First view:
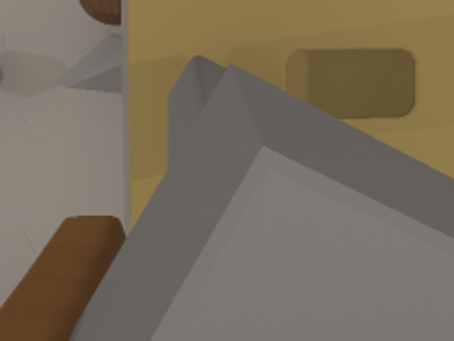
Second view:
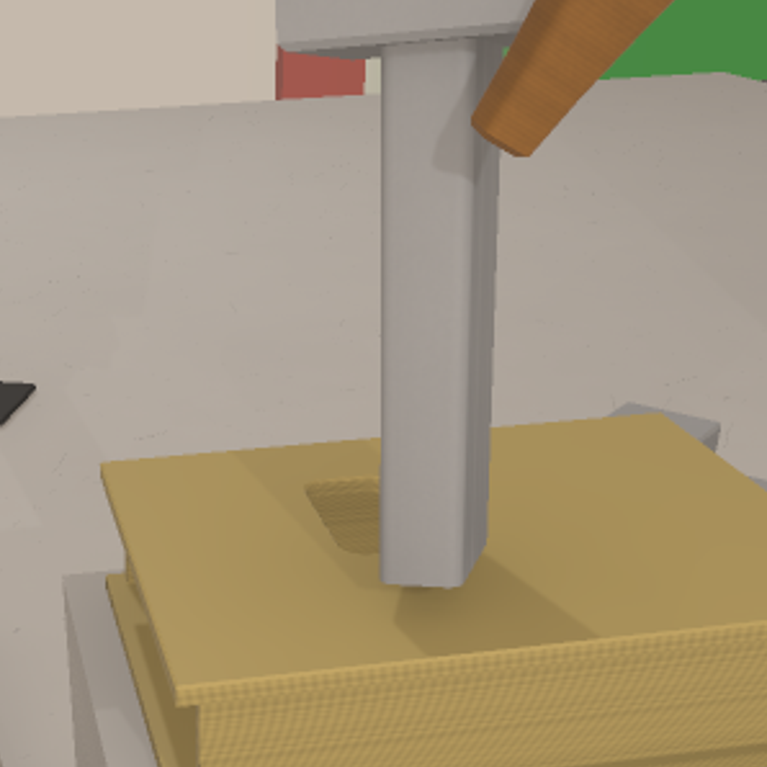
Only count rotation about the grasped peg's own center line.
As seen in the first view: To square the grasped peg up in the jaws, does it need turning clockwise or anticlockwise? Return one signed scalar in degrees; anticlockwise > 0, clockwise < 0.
31

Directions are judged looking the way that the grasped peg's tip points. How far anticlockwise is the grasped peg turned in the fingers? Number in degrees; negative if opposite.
-31

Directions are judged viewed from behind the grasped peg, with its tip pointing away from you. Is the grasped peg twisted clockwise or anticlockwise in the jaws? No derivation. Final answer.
clockwise
